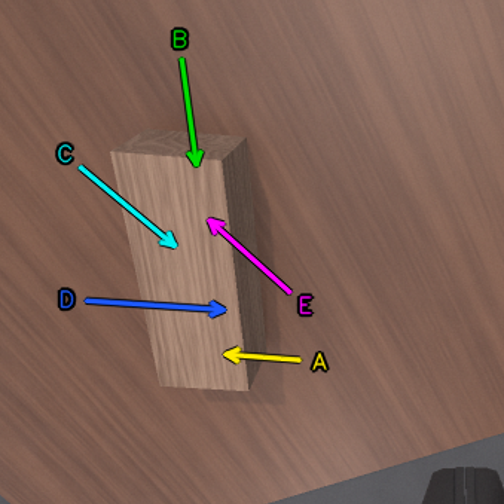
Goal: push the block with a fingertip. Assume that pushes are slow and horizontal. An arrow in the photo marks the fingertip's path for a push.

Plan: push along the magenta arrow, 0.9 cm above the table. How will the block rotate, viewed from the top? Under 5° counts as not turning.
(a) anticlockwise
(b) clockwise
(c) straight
a
